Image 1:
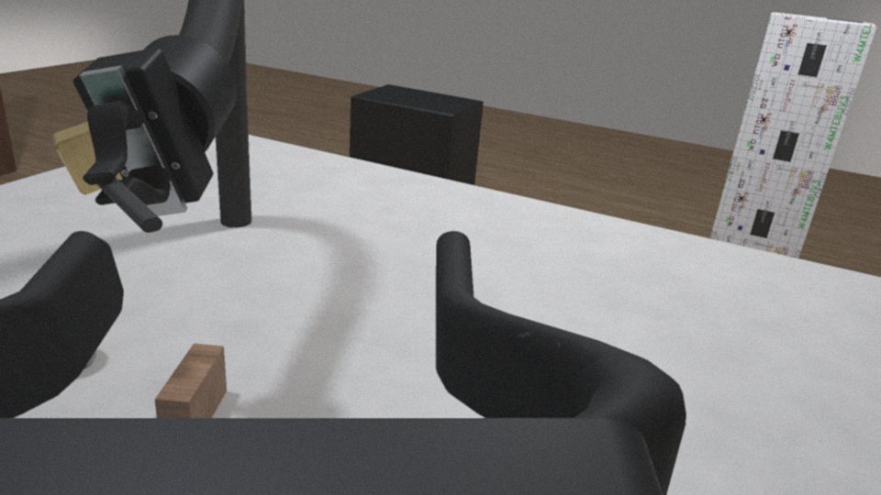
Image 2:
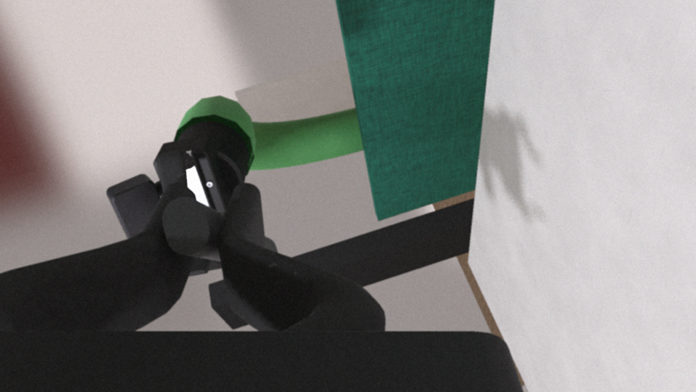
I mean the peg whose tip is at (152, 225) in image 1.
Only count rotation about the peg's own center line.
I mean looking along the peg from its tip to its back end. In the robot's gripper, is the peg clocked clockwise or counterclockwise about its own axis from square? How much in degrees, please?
18 degrees clockwise

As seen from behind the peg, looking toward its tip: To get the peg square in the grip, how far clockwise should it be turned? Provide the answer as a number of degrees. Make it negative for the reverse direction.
18

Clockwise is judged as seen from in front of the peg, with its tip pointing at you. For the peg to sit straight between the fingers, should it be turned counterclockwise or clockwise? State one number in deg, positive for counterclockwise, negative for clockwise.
18
